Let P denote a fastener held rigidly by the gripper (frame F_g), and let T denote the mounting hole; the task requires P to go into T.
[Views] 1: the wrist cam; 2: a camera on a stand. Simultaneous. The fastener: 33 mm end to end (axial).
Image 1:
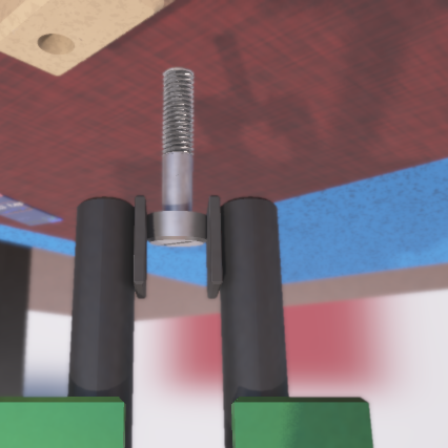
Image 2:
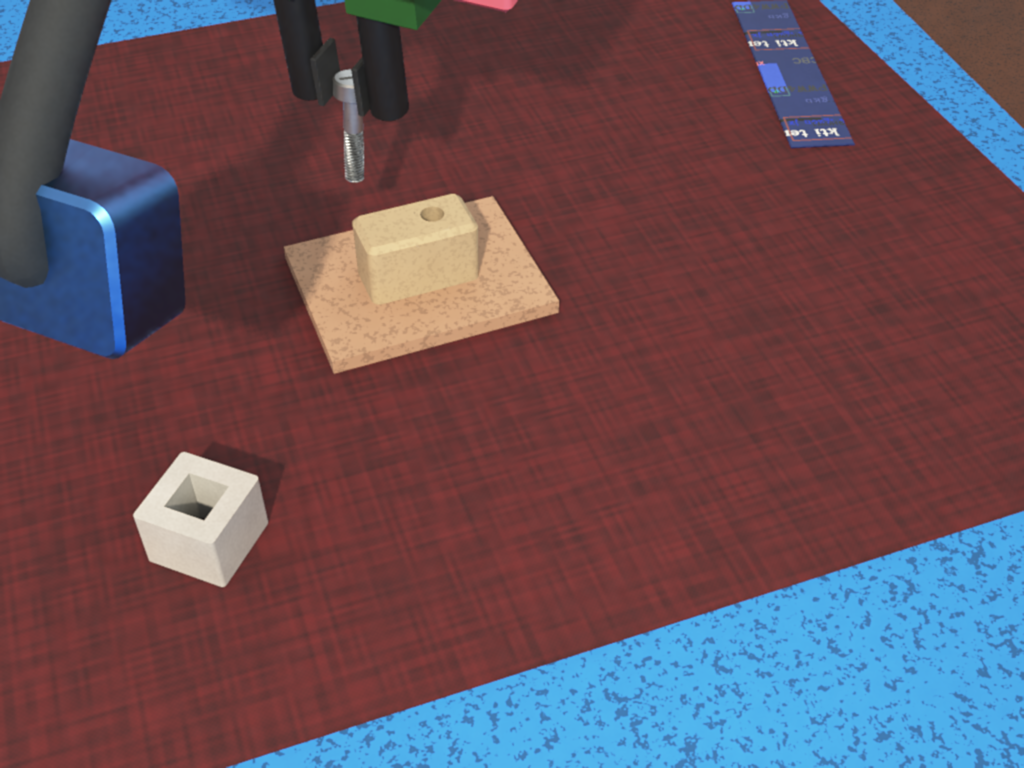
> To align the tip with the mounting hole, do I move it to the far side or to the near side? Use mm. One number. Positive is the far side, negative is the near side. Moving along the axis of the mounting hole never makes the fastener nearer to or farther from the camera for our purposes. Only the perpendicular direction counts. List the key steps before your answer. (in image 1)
Image 1: tip at (178, 73), mounting hole at (56, 44)
Image 2: tip at (354, 178), mounting hole at (432, 214)
Let g be the gap along the axis, d the offset away from image 1's camera, and s the offset to the right in image 1
s ≈ 24.4 mm
In image 1 it looks 2.5 mm out along the axis: 0.84 g + 0.53 d - 0.06 s = 2.5
In image 2 it looks -23.2 mm across the axis (right is positive): 0.56 d - 0.83 s = -23.2
Solving: g = 8.0 mm, d = -5.3 mm
Final answer: 5.3
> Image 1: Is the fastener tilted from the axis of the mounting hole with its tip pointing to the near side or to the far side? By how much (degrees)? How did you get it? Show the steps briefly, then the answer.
If it were straight, the fastener would be seen about 59° from end-on
It's seen about 67° from end-on
Its tail end leans 67 - 59 = 8° to the far side, so its tip points to the near side
Final answer: near side, 8°
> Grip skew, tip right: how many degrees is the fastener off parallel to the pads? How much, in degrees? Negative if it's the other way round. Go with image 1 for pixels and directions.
1
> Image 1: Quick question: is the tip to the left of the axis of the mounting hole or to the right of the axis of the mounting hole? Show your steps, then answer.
Tip at (178, 73), mounting hole at (56, 44)
Gap along the axis ≈ 8.1 mm
Pushed straight in, it lands at (178, 36)
Its miss has a component of 122.5 px right
Scale that way ≈ 5.02 px/mm
Offset = 122.5 / 5.02 = 24.4 mm
Final answer: right
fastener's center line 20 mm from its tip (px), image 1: (177, 173)
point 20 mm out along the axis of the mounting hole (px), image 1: (51, 135)
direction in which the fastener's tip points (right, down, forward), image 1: [0.01, -0.99, 0.11]
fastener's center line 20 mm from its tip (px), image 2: (353, 119)
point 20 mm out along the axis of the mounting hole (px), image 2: (429, 160)
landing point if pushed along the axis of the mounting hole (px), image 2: (356, 199)
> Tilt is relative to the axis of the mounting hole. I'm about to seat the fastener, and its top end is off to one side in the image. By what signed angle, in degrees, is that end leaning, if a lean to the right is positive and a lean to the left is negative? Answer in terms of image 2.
4°
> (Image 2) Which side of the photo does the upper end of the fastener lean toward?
The right.
